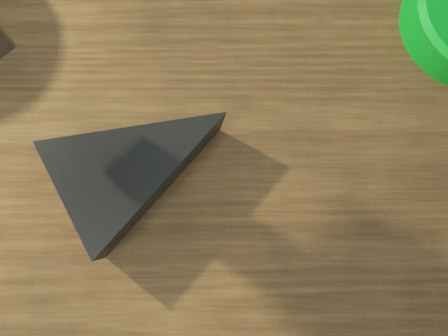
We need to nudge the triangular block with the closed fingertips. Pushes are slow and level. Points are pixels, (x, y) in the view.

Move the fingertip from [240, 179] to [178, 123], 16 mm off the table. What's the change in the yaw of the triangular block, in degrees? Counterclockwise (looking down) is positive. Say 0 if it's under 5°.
26
